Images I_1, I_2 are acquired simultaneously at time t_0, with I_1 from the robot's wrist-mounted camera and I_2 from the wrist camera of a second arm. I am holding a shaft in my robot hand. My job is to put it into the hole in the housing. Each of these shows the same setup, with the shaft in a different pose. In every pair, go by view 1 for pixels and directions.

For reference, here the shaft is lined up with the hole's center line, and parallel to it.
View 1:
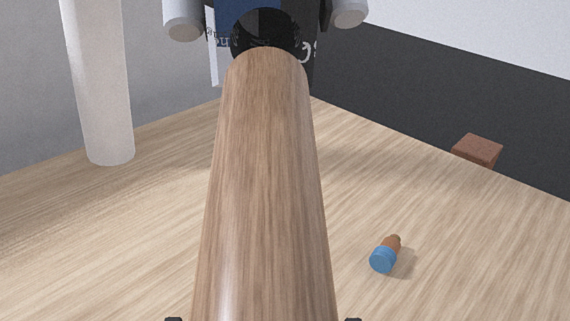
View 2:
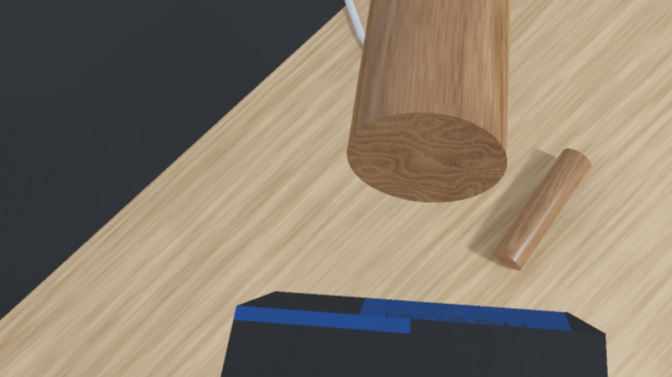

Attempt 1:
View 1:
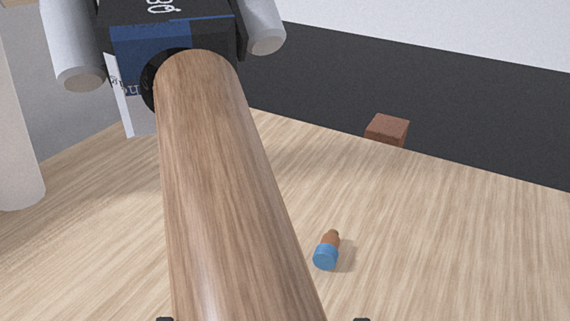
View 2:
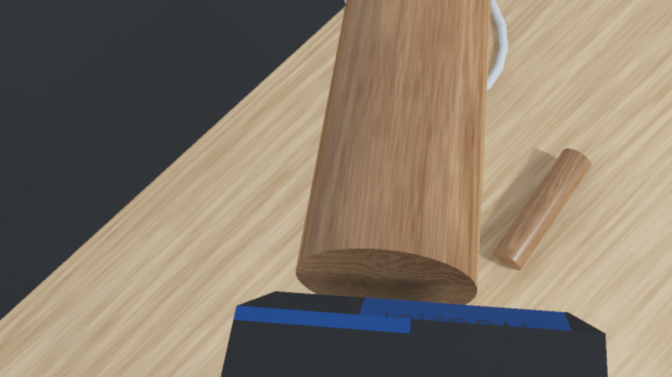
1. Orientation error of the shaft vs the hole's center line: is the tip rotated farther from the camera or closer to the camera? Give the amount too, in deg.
0°

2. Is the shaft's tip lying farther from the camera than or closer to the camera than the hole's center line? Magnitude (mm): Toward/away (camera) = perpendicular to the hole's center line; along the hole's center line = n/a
1.6 mm closer
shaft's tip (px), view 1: (197, 90)

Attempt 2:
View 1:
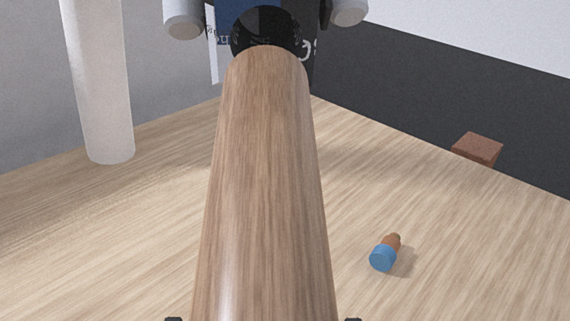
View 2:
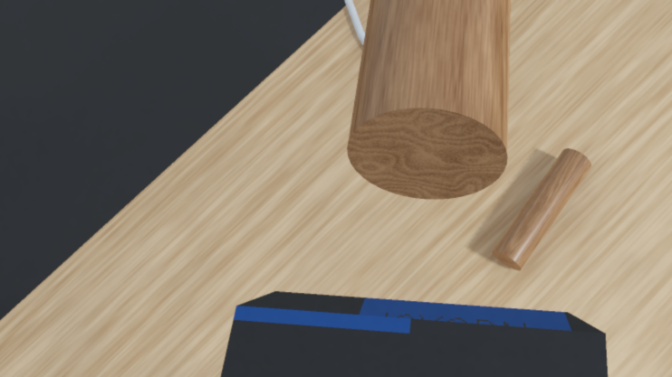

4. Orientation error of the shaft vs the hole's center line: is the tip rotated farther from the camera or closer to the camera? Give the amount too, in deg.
0°

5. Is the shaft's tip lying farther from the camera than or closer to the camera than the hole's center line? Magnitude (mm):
0.1 mm closer
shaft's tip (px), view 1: (265, 85)

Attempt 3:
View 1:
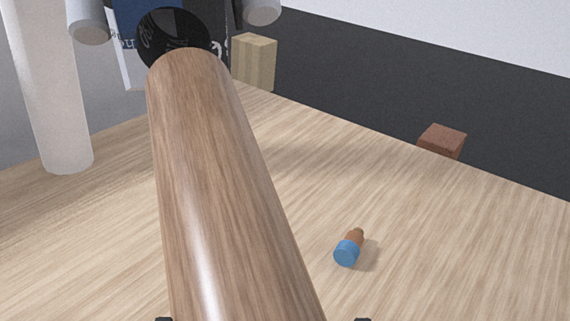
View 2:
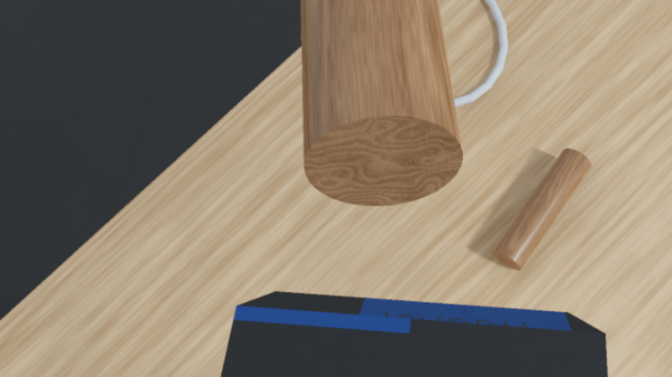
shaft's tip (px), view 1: (189, 88)
